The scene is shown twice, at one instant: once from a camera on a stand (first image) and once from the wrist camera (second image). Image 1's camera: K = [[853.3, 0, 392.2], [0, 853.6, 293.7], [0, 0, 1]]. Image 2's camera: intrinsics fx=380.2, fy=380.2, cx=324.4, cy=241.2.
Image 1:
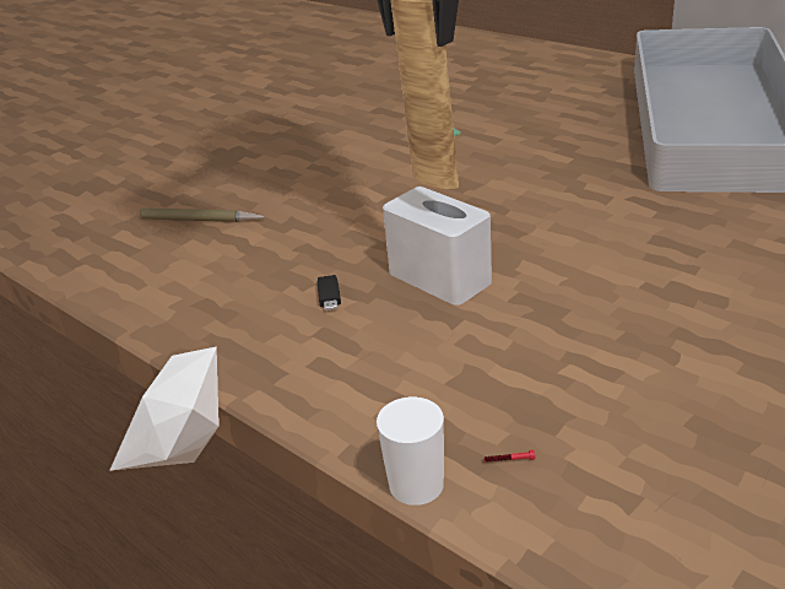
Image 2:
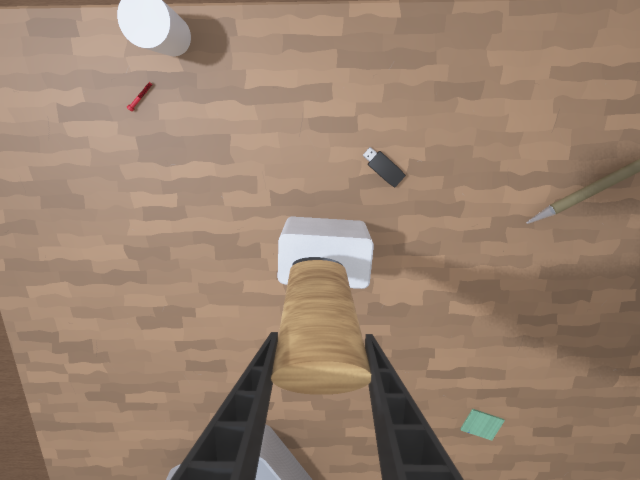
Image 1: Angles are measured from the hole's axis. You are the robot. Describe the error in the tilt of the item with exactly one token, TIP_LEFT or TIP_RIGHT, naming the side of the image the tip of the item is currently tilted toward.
TIP_RIGHT
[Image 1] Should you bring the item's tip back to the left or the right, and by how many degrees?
The left, 2°
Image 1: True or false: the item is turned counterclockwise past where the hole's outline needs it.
True
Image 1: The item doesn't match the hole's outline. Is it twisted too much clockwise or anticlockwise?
anticlockwise
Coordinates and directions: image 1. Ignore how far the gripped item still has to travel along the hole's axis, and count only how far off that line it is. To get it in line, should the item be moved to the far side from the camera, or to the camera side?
To the far side from the camera, 4 mm.
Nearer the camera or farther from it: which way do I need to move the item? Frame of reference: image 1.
Farther from it.
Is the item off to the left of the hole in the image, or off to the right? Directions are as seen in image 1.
It's off to the left.
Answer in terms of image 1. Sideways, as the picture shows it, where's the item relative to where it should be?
Too far left
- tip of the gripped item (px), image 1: [435, 181]
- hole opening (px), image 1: [444, 209]
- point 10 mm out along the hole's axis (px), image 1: [443, 194]
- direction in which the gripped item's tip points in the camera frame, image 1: [0.13, 0.82, 0.56]
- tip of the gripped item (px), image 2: [317, 270]
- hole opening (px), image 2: [317, 266]
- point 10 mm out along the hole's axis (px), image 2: [317, 272]
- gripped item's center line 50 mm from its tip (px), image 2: [319, 306]
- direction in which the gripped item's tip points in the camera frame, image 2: [-0.03, -0.27, 0.96]
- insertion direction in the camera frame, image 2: [0.00, -0.29, 0.96]
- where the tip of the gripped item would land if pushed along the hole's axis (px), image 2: [318, 258]
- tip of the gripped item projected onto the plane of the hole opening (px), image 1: [437, 213]
